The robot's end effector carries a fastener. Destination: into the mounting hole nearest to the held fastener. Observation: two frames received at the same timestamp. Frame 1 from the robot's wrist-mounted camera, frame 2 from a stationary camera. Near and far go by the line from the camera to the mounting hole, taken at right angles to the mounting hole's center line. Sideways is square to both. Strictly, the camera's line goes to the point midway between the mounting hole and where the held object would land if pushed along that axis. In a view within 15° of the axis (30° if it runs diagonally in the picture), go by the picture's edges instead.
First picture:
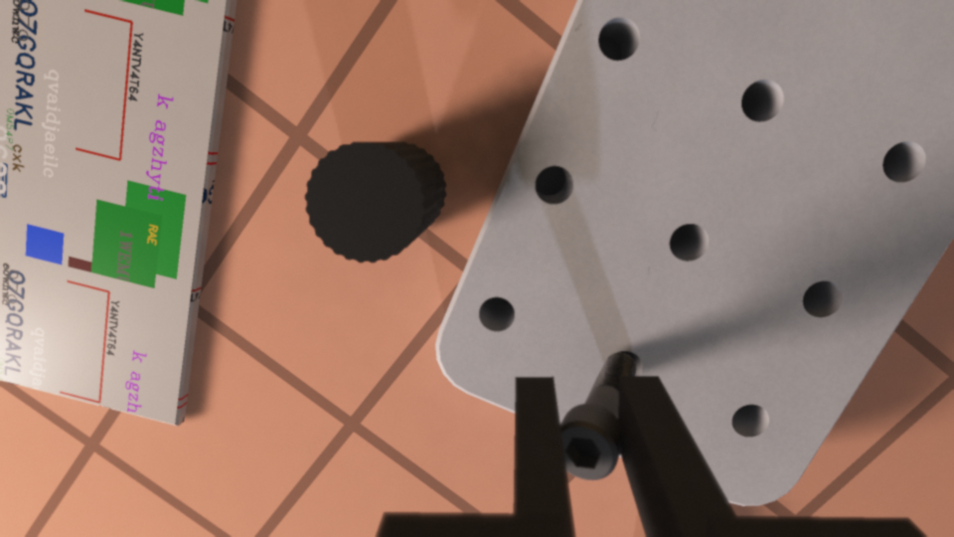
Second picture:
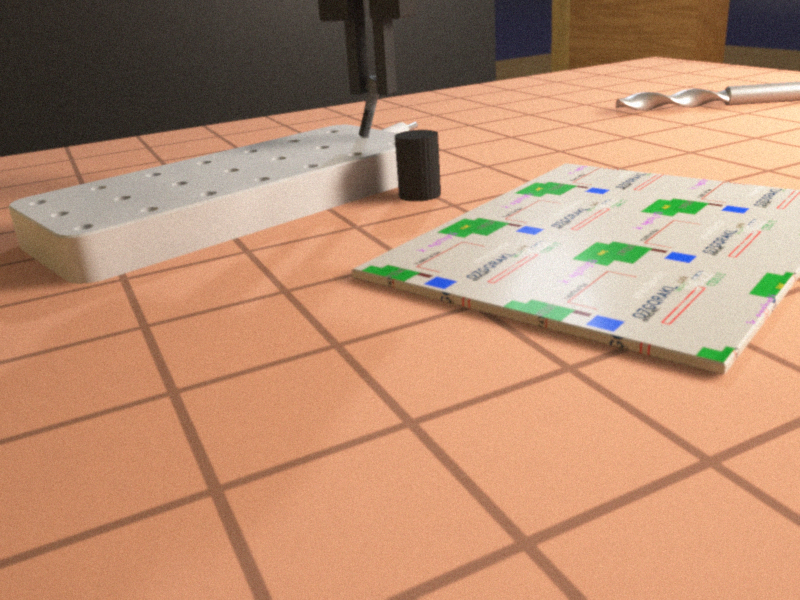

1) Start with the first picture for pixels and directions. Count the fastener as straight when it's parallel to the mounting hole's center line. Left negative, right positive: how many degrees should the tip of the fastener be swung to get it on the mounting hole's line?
-18°
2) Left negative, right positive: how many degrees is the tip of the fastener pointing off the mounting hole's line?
18°
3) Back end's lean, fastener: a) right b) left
b
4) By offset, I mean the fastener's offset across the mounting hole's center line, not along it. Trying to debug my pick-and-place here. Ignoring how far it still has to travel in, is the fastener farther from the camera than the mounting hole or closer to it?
Closer
